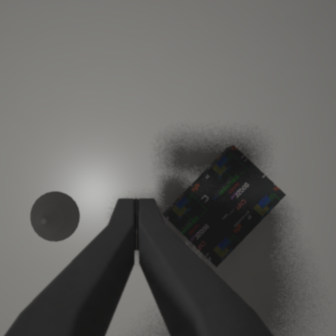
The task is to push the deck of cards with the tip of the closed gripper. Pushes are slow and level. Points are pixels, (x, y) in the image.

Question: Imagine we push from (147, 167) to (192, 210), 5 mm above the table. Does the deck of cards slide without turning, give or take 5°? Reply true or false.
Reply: false
